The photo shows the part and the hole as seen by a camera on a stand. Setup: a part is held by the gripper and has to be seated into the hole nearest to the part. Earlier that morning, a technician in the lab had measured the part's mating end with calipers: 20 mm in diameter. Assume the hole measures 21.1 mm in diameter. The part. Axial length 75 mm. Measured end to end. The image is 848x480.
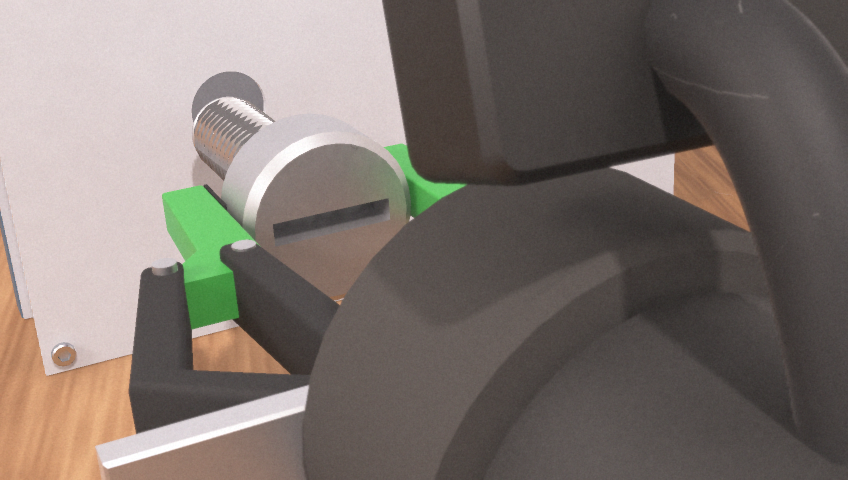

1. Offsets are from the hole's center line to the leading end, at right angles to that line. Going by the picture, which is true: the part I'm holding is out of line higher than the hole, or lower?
lower
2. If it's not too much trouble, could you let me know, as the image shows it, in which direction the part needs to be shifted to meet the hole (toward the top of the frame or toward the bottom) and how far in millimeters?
Toward the top of the frame, 2.5 mm
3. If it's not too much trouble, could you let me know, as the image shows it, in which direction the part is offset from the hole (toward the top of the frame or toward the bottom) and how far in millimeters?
Toward the bottom of the frame, 2.5 mm
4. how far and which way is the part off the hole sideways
4.7 mm left
